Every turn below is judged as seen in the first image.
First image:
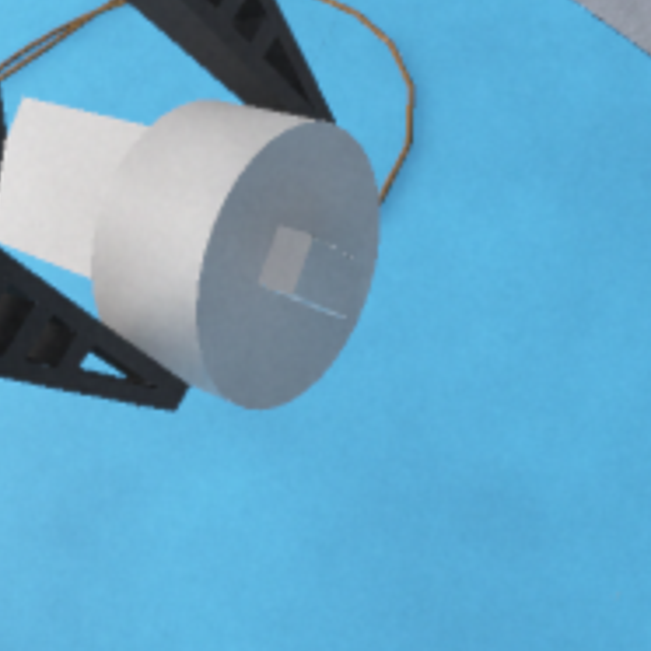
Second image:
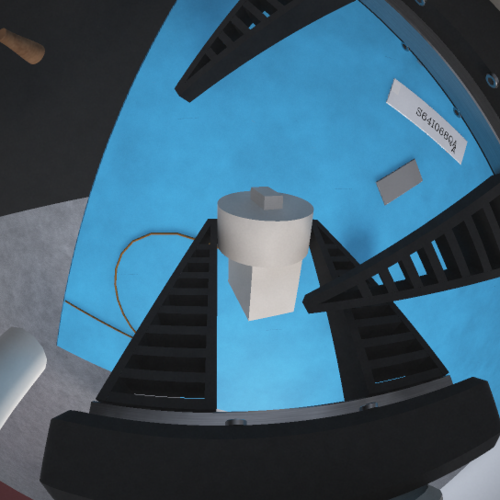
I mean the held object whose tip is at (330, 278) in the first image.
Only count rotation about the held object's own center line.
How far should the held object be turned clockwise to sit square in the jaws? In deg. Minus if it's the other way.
14.4
